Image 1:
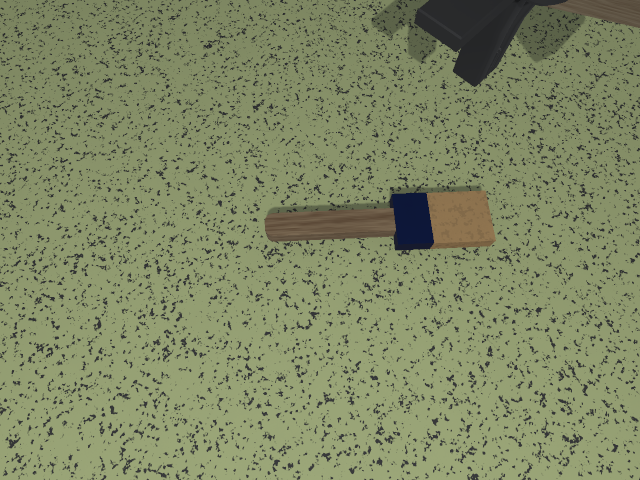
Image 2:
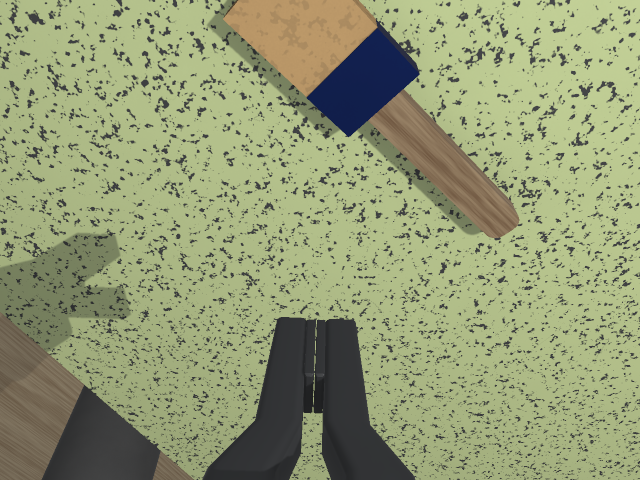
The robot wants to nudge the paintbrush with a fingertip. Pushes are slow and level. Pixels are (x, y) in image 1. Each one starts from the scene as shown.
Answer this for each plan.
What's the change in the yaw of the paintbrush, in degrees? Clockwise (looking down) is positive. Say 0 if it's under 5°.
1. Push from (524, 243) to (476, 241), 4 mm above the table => 0
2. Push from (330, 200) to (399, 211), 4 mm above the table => 0
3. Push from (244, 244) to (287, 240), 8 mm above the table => 0
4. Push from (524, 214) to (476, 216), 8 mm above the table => 0
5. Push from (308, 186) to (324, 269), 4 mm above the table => -30
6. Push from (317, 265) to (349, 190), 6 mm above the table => 32
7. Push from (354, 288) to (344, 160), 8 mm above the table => 45
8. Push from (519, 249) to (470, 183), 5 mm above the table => -15
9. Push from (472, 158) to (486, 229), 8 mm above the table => 22
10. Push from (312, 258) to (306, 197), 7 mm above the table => 24
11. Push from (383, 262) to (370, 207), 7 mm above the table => 23
